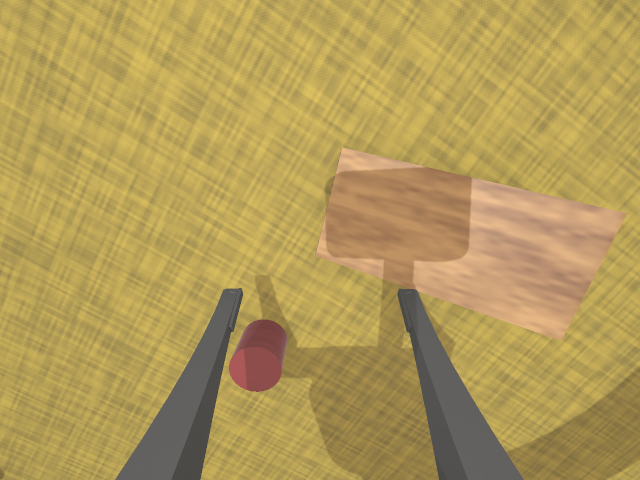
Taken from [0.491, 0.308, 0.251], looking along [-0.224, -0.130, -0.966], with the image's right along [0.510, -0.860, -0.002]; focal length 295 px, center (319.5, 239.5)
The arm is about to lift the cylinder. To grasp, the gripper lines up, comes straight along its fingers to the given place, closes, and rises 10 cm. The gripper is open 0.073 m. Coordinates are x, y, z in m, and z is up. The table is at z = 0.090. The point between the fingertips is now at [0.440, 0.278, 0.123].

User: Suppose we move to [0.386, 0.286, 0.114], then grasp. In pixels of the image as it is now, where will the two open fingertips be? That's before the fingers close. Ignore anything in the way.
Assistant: [188, 355] and [324, 355]

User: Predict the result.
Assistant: It's held firmly, and lifts cleanly.

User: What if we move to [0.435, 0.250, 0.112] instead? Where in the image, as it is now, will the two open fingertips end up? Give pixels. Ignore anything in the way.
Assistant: [291, 313] and [430, 314]

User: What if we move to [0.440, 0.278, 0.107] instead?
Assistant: [250, 277] and [389, 277]

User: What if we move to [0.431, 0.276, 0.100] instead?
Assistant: [249, 287] and [380, 287]

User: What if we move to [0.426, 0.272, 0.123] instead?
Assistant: [241, 319] and [391, 319]

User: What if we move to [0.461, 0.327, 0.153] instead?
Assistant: [116, 211] and [333, 212]
